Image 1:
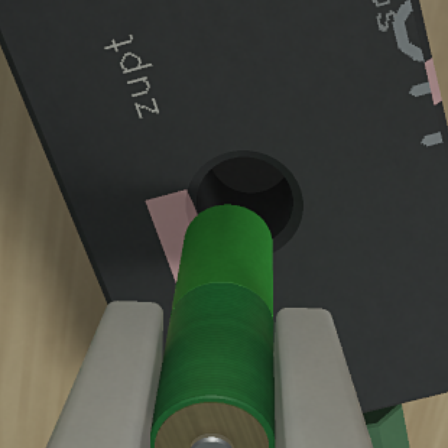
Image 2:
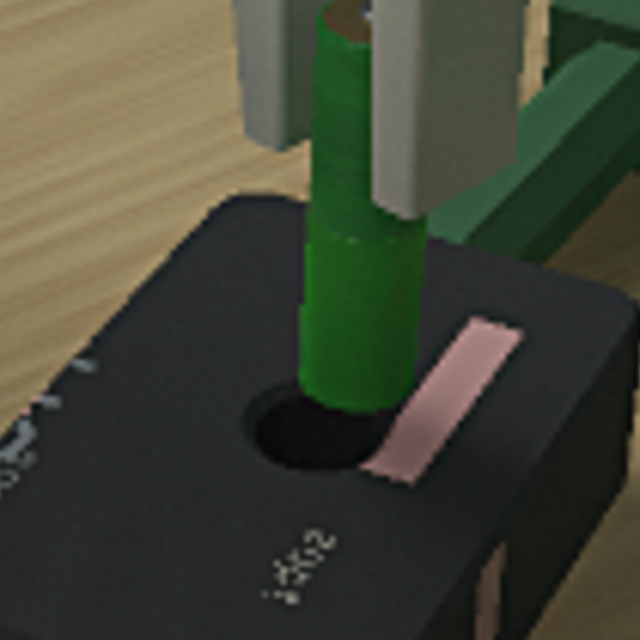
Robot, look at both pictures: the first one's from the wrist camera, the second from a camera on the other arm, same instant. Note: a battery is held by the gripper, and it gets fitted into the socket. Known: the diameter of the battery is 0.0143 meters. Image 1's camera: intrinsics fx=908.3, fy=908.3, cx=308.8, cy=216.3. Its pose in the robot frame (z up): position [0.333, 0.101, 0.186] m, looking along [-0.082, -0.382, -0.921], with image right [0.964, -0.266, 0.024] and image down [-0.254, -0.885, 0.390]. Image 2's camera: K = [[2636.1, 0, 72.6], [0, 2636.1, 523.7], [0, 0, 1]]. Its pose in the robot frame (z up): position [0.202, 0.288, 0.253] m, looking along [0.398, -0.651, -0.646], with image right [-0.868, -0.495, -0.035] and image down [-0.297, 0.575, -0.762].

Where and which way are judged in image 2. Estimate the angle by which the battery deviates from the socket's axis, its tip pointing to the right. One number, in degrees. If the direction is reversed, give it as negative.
-1.1
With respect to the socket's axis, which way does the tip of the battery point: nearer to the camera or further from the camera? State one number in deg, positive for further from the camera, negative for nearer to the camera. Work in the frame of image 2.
-3.0
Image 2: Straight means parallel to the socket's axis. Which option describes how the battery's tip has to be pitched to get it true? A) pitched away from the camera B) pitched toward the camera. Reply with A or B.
A
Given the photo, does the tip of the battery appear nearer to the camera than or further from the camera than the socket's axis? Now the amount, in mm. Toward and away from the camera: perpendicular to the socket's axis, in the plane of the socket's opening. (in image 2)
Further, 1.6 mm
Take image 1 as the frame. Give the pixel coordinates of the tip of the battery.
(228, 243)
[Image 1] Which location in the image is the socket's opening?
(244, 206)
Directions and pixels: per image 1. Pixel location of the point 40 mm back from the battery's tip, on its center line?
(216, 394)
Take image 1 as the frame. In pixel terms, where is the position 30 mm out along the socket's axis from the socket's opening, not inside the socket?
(235, 289)
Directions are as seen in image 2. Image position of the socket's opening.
(318, 423)
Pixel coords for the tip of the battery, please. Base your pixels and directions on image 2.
(356, 381)
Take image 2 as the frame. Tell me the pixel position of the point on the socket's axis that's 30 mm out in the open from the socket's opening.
(324, 225)
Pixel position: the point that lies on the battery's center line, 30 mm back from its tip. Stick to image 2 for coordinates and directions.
(370, 171)
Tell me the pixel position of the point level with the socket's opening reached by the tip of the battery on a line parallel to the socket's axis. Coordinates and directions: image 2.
(355, 417)
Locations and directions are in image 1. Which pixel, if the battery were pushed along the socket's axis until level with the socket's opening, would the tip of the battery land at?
(230, 229)
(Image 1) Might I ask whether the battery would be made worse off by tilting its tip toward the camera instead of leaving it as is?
Yes
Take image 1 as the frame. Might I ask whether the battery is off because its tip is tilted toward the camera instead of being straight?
Yes
